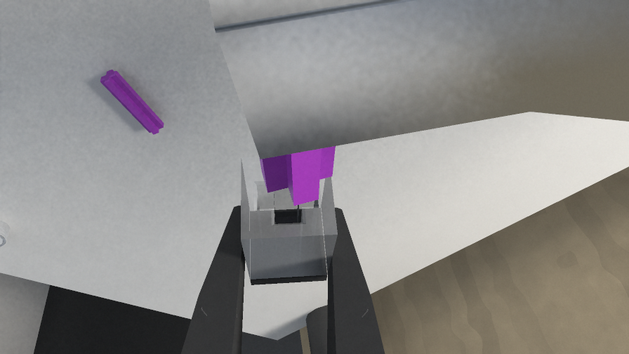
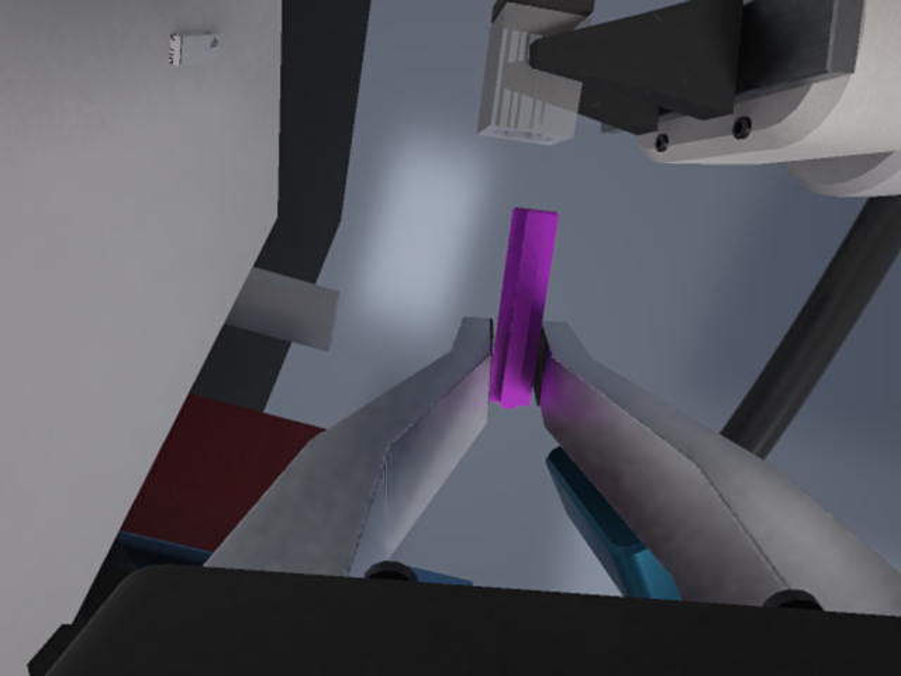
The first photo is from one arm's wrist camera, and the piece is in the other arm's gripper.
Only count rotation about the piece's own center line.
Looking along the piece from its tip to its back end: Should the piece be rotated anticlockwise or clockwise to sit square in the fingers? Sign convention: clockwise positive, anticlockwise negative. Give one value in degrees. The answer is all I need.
-3
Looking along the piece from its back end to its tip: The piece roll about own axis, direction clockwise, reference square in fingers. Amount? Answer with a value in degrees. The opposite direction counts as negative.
-3
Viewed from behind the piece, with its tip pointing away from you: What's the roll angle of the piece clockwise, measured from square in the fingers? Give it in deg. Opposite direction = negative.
-3
